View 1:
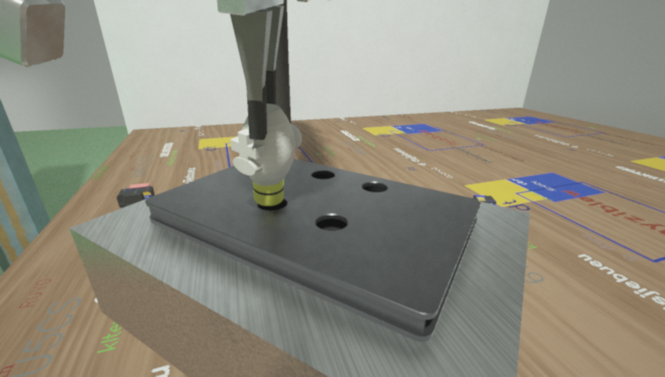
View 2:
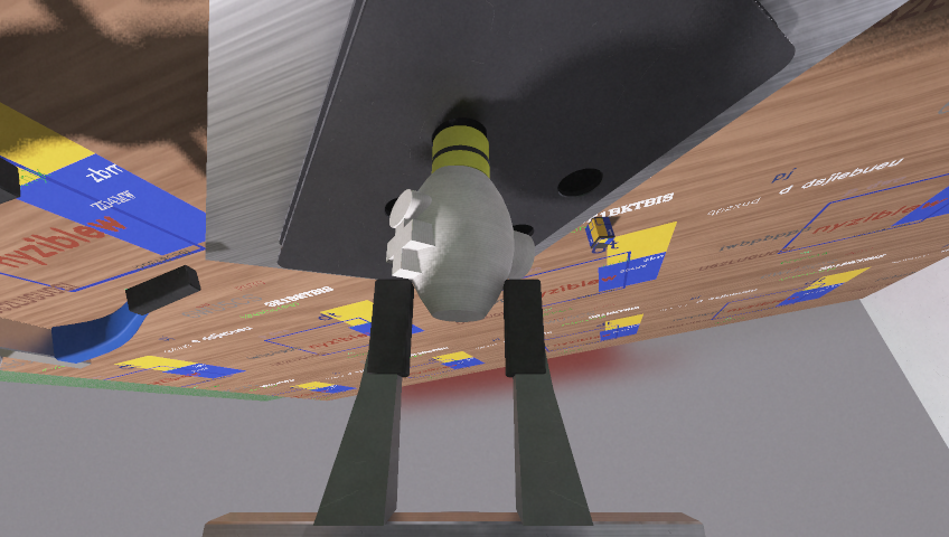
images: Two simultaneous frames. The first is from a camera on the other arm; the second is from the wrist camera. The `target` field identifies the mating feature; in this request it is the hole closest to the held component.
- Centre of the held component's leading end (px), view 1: (268, 197)
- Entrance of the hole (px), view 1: (272, 203)
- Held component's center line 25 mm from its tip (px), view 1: (268, 163)
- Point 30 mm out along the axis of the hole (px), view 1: (269, 160)
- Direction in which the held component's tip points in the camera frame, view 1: [-0.10, 0.84, 0.53]
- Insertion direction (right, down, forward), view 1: [-0.02, 0.91, 0.42]
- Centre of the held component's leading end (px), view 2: (461, 144)
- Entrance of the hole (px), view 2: (459, 140)
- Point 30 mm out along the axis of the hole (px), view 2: (470, 211)
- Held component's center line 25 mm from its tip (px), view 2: (460, 208)
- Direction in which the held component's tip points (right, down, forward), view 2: [0.00, -0.94, 0.35]
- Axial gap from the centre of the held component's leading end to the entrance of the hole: 4.0 mm
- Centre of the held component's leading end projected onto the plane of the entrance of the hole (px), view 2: (459, 135)
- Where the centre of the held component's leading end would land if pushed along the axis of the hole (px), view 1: (269, 203)

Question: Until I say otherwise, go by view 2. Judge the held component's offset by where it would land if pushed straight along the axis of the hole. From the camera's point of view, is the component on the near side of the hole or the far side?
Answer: The near side.

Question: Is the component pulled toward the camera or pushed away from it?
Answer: pulled

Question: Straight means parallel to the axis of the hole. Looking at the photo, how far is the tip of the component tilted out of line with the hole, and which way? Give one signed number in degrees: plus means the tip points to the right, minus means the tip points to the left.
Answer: 8°

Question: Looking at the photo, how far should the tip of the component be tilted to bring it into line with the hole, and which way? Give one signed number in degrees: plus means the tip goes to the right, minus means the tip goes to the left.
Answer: -8°

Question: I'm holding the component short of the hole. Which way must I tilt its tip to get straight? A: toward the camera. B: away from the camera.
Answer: B

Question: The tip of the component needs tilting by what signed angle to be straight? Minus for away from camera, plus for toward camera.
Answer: -4°

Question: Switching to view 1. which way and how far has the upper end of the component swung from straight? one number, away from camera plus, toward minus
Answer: -8°
